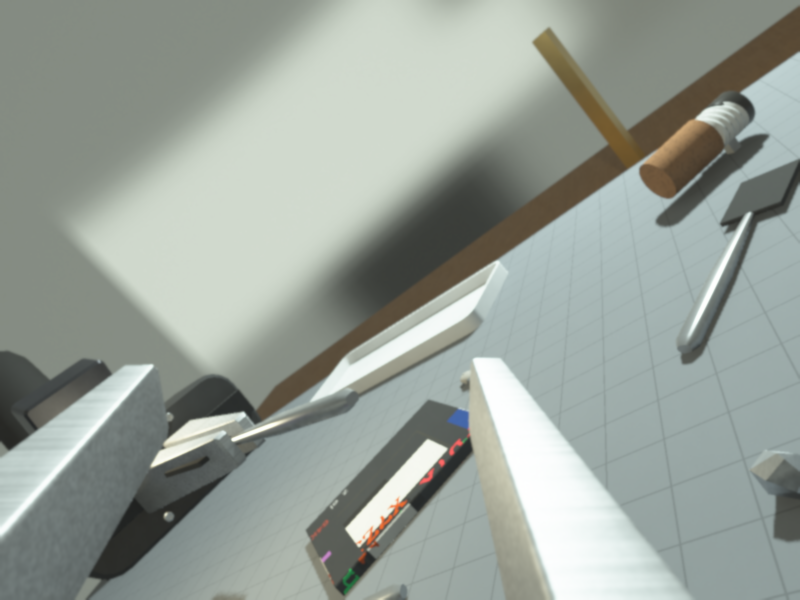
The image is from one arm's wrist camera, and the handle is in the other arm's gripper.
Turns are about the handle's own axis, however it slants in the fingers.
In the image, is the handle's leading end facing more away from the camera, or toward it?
Toward
